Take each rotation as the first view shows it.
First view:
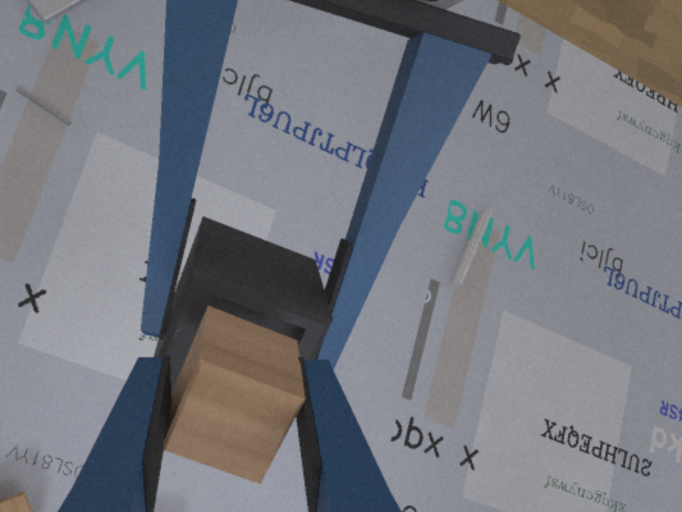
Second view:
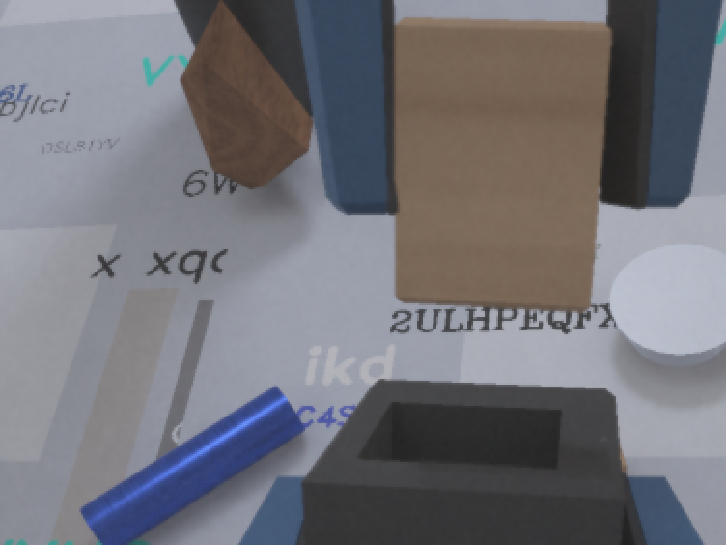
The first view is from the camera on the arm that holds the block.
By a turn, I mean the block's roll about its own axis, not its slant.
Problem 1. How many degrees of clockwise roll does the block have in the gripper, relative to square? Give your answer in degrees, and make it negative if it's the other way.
+21
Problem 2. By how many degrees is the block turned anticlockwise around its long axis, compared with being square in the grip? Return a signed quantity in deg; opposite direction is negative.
-21
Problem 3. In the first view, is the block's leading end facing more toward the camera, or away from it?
Away
